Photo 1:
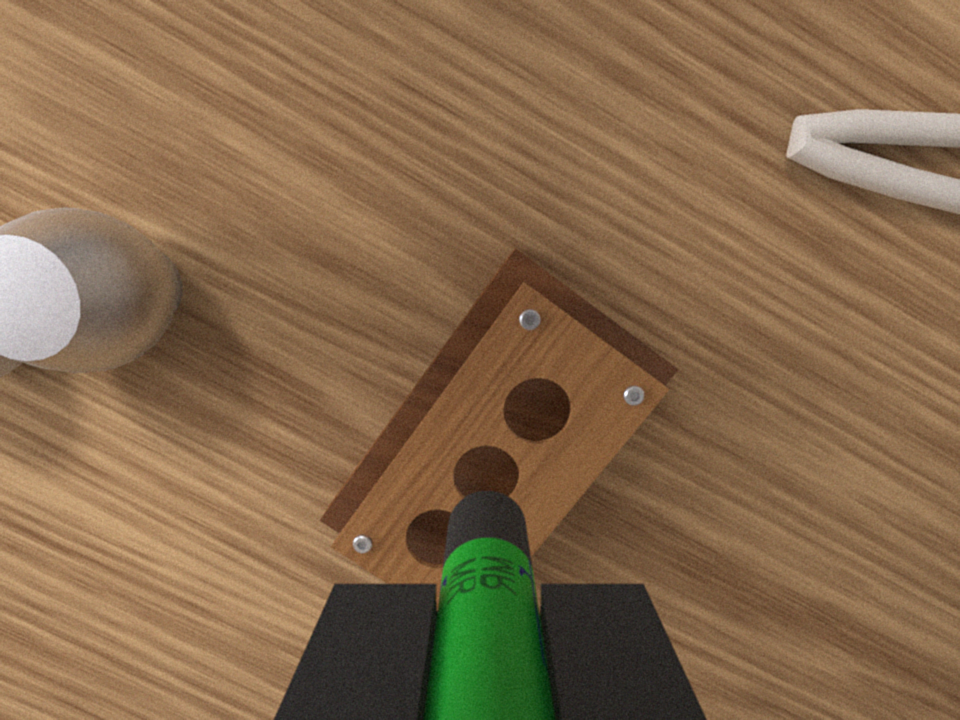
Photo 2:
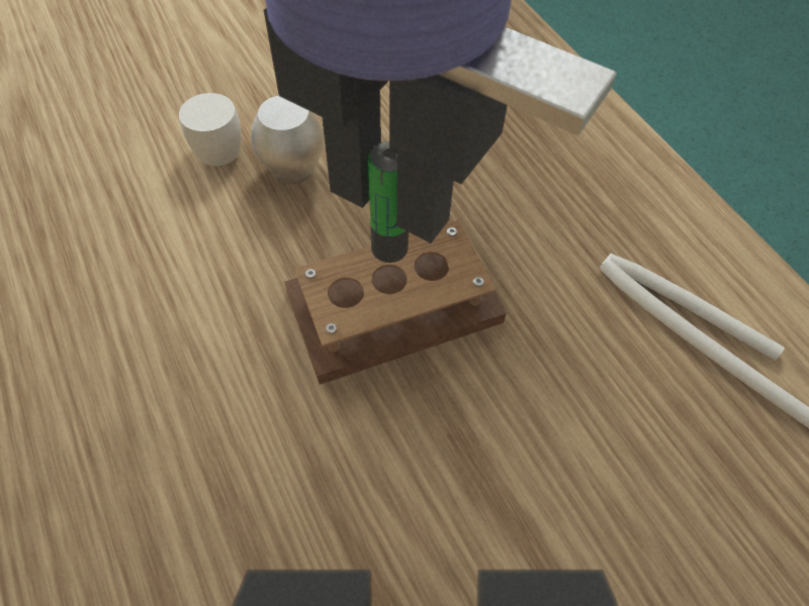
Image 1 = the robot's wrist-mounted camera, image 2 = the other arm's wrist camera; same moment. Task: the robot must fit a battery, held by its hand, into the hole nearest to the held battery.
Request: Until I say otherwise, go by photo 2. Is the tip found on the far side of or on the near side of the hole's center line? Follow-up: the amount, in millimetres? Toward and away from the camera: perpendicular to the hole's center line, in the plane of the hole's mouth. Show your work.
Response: Photo 2: tip at (389, 248), hole at (389, 279)
Photo 1: tip at (487, 525), hole at (486, 477)
Let g be the gap along the axis, d the offset away from photo 2's camera, and s the offset to the right in photo 2
s ≈ 0.1 mm
In photo 2 it looks 11.9 mm out along the axis: 0.56 g + 0.83 d = 11.9
In photo 1 it looks 8.8 mm out along the axis: 0.4 g - 0.76 d - 0.5 s = 8.8
Solving: g = 21.6 mm, d = -0.3 mm
So: near side, 0.3 mm
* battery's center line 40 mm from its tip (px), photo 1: (489, 701)
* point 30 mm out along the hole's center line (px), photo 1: (486, 549)
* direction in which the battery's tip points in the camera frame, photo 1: [0.01, -0.21, 0.98]
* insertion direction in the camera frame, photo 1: [0.01, -0.21, 0.98]
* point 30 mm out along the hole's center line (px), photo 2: (389, 234)
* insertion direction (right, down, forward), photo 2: [-0.03, 0.53, 0.85]
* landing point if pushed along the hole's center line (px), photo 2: (389, 279)
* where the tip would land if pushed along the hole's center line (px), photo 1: (487, 477)
